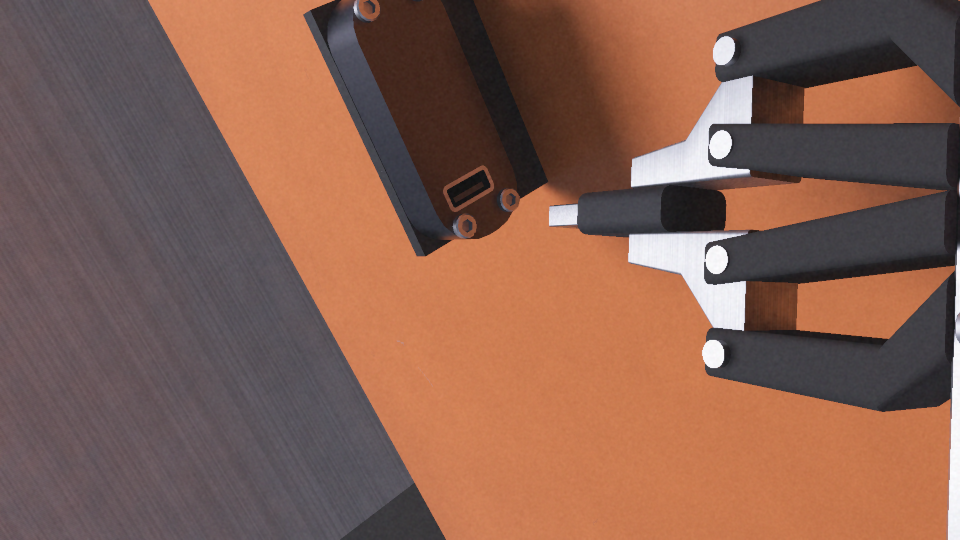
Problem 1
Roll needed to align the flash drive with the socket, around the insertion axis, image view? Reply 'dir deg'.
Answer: ccw 30

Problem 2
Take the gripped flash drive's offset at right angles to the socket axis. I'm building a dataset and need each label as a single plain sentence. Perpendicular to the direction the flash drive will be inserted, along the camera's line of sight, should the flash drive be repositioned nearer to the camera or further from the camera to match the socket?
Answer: It should be repositioned nearer to the camera.

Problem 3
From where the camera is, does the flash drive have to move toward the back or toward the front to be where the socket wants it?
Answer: front

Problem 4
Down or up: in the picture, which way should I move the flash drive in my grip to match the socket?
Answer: up

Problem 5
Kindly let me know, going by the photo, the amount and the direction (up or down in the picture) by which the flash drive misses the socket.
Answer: Down, 8.9 mm

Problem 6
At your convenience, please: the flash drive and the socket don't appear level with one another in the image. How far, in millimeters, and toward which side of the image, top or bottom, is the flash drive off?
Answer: Toward the bottom, 8.9 mm
